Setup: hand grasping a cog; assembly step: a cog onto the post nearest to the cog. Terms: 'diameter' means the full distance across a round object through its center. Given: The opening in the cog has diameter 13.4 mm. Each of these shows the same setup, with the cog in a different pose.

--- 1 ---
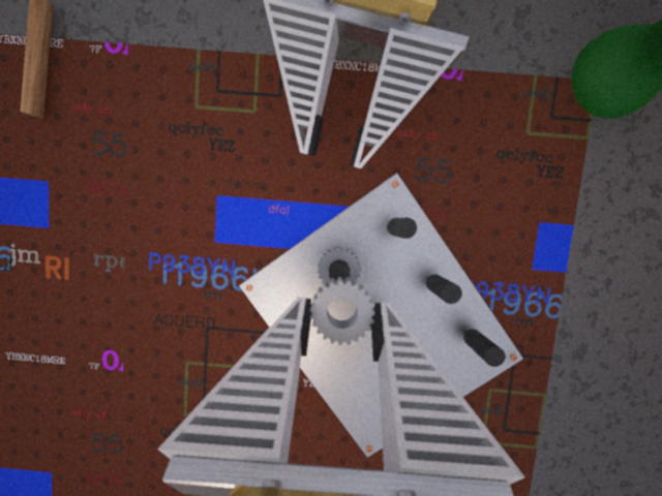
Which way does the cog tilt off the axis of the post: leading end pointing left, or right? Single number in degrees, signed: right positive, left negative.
0
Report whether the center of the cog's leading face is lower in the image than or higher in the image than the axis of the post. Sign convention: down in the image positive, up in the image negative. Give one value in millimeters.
9.3
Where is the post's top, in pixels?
[339, 274]

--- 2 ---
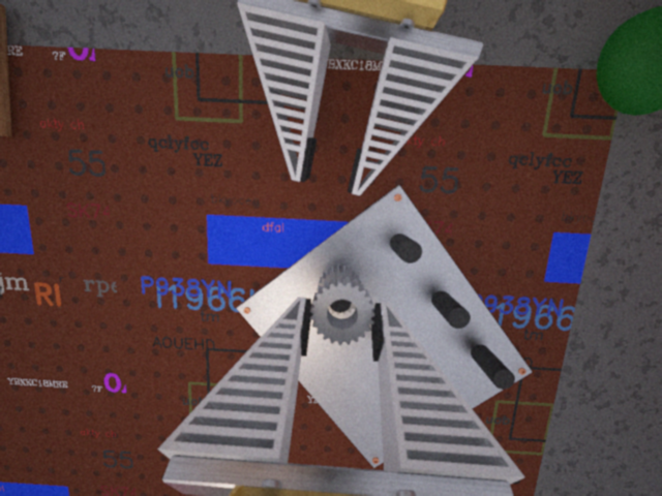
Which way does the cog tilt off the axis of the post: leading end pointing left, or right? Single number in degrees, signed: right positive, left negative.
0
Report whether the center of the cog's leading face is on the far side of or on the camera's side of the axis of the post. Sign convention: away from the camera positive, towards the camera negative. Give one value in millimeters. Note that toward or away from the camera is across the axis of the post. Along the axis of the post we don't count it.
-6.4
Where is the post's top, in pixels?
[340, 302]

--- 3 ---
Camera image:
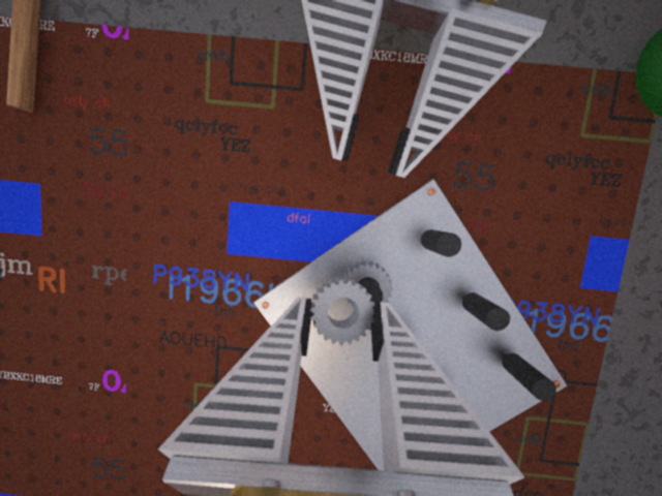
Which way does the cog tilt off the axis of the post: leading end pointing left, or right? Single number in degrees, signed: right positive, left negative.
-7
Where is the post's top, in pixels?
[371, 296]

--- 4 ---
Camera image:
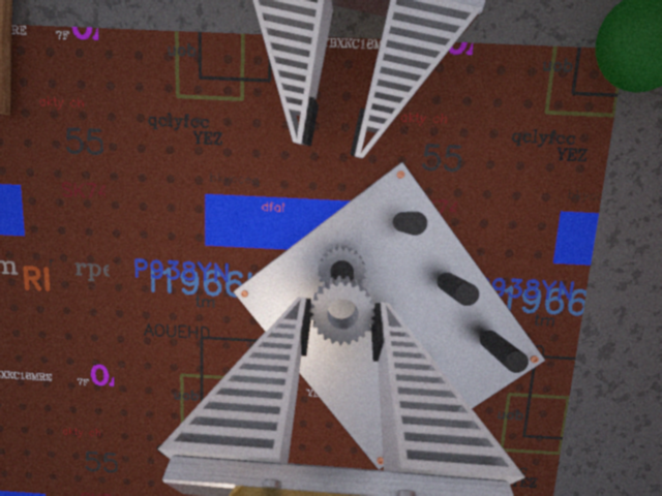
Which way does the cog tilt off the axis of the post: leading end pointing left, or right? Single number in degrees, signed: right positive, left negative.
-2
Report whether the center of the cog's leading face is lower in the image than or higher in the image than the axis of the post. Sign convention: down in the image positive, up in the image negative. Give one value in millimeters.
9.8
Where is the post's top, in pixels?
[342, 277]
